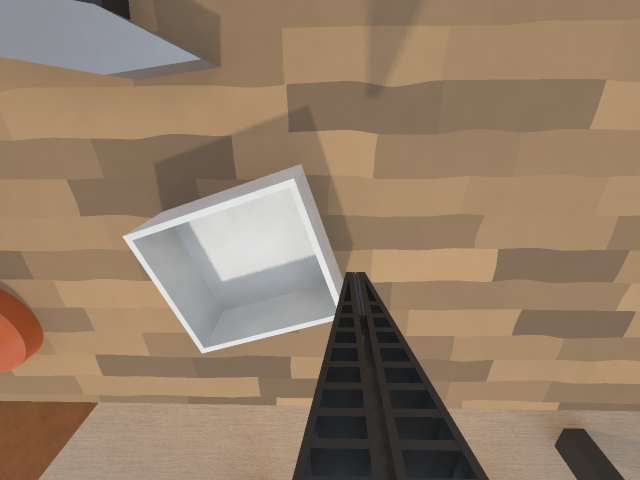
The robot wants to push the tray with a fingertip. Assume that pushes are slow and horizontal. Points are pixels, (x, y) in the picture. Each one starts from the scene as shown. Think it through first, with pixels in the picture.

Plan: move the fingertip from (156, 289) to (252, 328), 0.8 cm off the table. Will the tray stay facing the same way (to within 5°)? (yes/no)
Center of mass: (251, 258)
Looking along the push, its line passes 7.0 cm right of the center of mass.
Pushing on the right turns it counterclockwise.
Answer: no

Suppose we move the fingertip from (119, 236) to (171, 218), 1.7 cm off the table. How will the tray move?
Center of mass: (251, 258)
Looking along the push, its line passes 4.5 cm left of the center of mass.
Pushing on the left turns it clockwise.
Answer: It slides, and turns clockwise by about 15° (seen from above).
